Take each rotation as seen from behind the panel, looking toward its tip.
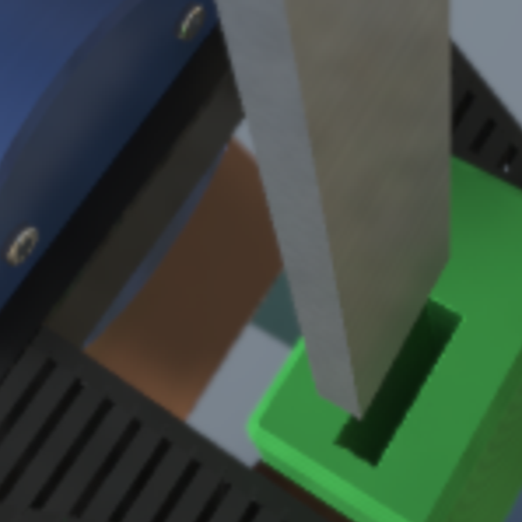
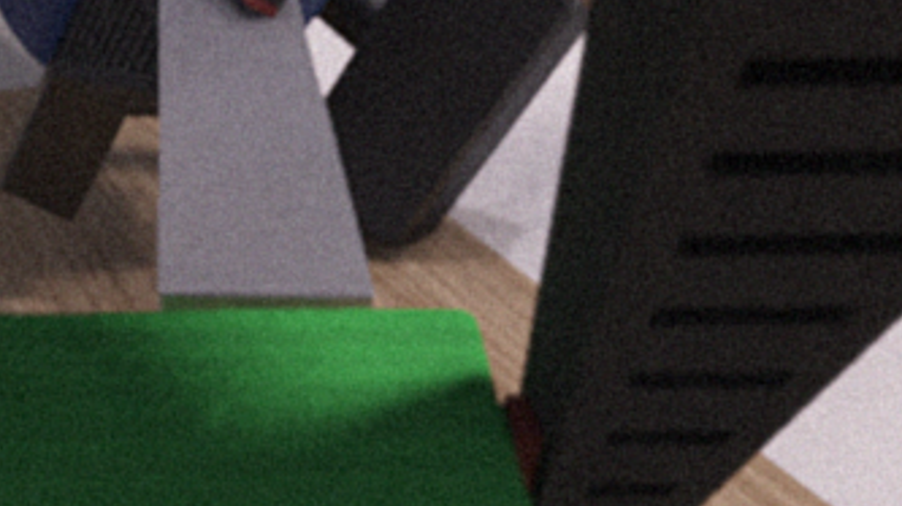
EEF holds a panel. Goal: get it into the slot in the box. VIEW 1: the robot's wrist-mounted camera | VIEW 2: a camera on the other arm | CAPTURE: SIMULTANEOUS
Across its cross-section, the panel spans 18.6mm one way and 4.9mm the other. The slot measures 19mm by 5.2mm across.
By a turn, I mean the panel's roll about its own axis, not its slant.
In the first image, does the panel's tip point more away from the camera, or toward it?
Away

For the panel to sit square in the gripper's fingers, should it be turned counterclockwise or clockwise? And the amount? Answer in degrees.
30° counterclockwise

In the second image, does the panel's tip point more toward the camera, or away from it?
Toward

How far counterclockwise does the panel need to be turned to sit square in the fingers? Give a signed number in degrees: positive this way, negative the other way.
30
